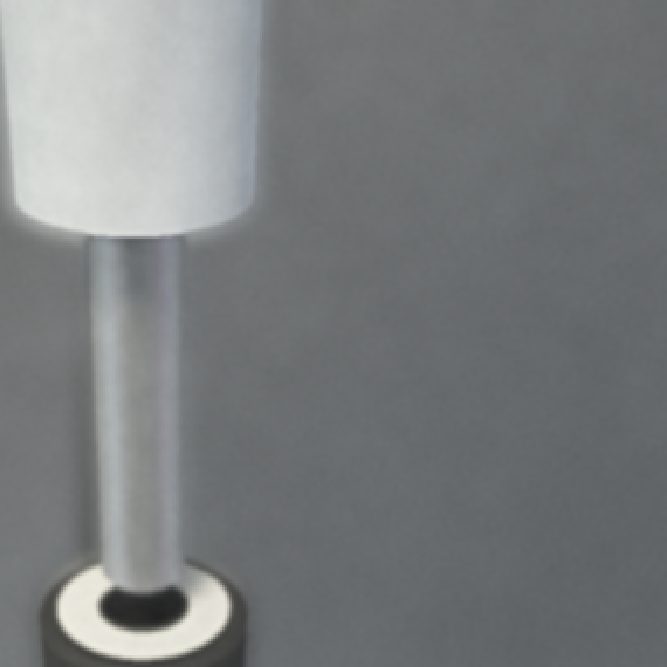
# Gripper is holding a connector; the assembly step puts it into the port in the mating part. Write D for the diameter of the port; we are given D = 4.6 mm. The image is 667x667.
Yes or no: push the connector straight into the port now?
Yes. It's lined up and straight, so guide it straight in.
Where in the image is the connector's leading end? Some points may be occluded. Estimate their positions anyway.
(143, 577)
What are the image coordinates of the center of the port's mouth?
(143, 606)
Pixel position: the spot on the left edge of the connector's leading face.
(114, 578)
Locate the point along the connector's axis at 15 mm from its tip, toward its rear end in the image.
(136, 270)
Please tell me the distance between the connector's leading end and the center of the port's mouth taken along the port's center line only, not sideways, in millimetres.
2
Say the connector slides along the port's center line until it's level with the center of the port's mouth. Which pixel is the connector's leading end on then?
(143, 605)
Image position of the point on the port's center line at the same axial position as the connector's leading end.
(143, 578)
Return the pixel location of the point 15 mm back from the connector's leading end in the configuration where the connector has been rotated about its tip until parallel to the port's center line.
(137, 270)
